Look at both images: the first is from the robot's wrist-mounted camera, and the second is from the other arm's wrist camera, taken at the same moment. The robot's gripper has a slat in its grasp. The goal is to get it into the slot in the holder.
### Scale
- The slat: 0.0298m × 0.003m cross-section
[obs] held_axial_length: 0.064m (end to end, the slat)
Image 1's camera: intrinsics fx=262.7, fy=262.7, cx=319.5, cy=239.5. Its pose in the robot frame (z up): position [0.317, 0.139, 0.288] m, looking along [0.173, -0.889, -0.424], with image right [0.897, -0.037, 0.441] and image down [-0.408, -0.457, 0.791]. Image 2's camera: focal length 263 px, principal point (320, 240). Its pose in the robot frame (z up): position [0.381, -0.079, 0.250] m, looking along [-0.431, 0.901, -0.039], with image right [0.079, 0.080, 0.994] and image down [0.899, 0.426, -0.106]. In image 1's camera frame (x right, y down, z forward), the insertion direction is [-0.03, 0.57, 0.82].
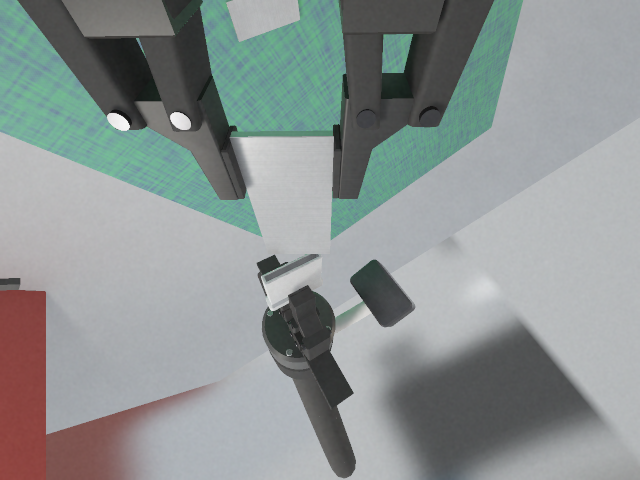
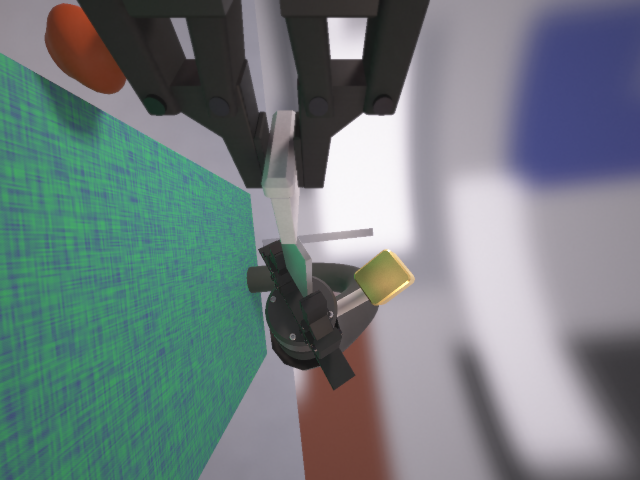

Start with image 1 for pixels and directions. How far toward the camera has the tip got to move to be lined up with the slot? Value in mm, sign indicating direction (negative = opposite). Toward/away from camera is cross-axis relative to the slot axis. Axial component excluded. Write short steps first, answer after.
Image 1: tip at (299, 251), slot at (292, 266)
Image 2: tip at (291, 233), slot at (291, 211)
Let g be the gap along the axis, d the offset away from image 1's camera, and s the offset to the right in image 1
s ≈ 4.1 mm
In image 1 it looks 6.6 mm out along the axis: 0.49 g + 0.87 d - 0.03 s = 6.6
In image 2 it looks -1.2 mm across the axis (right is positive): -0.97 d + 0.23 s = -1.2
Solving: g = 9.8 mm, d = 2.2 mm
Answer: +2.2
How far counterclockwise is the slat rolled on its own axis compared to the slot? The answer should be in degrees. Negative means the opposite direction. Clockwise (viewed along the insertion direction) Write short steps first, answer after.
Across its tip, its midline runs from (268, 251) to (329, 251)
Matched to the slot, that would run from (271, 265) to (325, 238)
So it's rolled about 31° clockwise
Answer: -31
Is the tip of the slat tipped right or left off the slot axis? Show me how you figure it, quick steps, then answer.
Tip at (299, 251)
50 mm back along its center line: (287, 170)
If it were straight, that would be at (293, 170)
The difference has a component of 6.5 px left
At about 3.04 px/mm, that's 6.5 / 3.04 = 2.1 mm
Its tail end leans asin(2.1 / 50) = 2° that way, so its tip points right
Answer: Right
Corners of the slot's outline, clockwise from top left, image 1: (263, 276), (316, 251), (319, 256), (266, 282)
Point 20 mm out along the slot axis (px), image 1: (289, 244)
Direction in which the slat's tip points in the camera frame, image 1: [0.01, 0.57, 0.82]
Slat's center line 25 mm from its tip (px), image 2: (295, 258)
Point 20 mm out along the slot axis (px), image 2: (295, 237)
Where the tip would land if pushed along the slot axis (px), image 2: (289, 220)
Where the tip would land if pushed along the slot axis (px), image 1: (299, 261)
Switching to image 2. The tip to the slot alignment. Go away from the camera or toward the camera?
Away
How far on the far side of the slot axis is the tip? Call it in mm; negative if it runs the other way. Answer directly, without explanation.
-4.4
